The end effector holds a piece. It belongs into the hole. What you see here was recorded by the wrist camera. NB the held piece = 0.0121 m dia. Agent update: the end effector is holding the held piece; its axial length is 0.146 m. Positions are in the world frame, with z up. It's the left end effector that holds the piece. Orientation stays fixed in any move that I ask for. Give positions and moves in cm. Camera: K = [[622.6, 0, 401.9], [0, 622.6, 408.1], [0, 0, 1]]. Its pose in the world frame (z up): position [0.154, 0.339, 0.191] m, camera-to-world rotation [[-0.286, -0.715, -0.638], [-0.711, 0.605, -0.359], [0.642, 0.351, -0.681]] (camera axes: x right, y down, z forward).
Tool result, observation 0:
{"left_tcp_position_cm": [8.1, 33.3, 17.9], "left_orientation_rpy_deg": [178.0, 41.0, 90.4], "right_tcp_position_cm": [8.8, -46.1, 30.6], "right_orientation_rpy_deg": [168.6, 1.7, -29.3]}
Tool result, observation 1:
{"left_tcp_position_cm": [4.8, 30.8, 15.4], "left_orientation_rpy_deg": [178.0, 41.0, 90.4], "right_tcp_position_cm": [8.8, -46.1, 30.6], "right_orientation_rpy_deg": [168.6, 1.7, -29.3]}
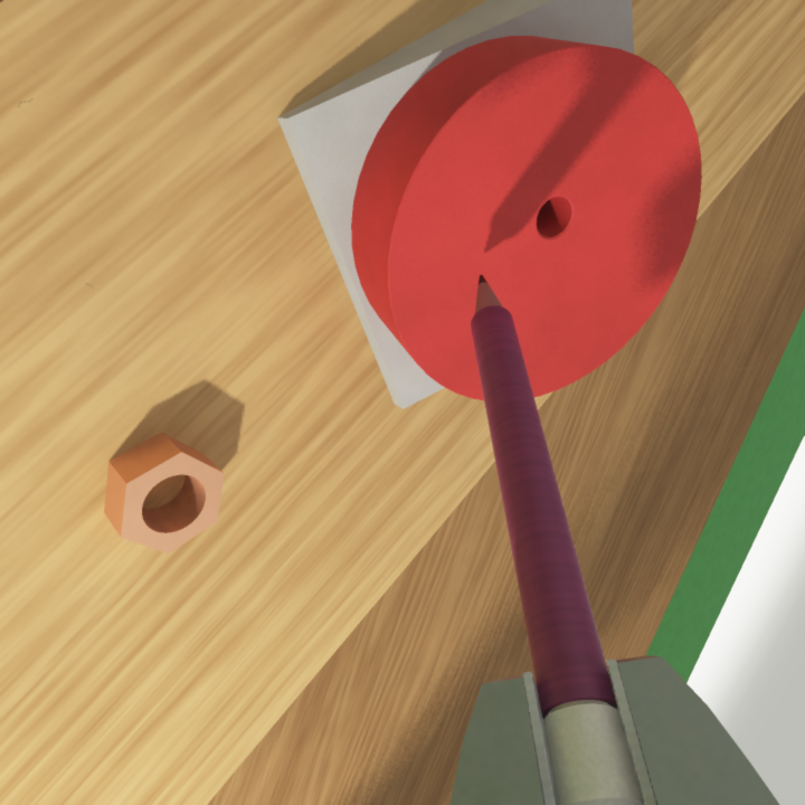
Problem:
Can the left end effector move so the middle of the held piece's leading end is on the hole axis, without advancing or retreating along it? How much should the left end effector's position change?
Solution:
[0.2, -3.1, 1.1]

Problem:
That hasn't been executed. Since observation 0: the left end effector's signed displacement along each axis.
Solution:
[-3.3, -2.5, -2.5]

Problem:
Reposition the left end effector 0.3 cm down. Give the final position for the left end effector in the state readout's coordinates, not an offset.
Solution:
[4.8, 30.8, 15.1]
